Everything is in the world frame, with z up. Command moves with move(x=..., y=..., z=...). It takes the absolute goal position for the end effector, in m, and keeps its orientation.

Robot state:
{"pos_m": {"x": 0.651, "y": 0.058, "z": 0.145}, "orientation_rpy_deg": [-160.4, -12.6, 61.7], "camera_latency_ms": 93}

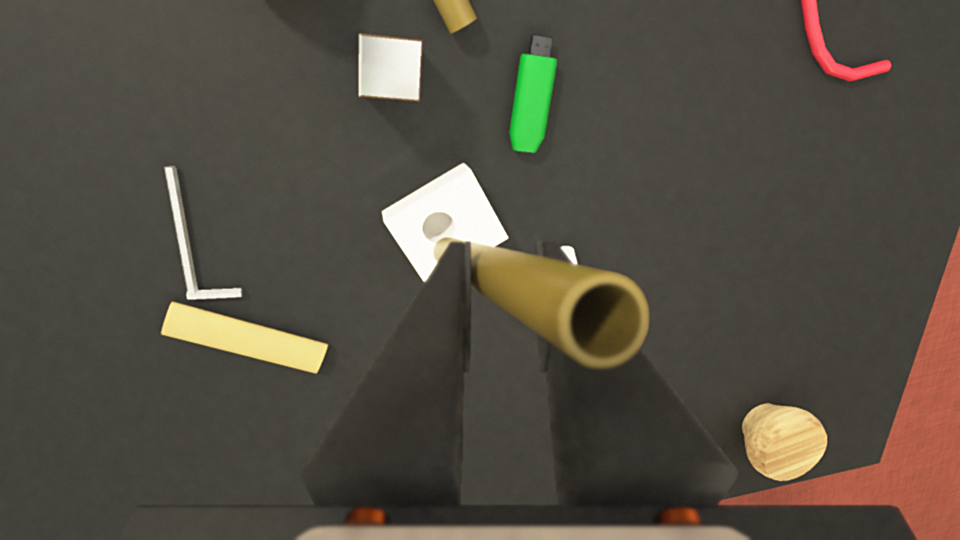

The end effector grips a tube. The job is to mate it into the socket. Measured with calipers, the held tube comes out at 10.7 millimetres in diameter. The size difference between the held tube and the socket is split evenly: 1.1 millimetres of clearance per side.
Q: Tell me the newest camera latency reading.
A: 93 ms
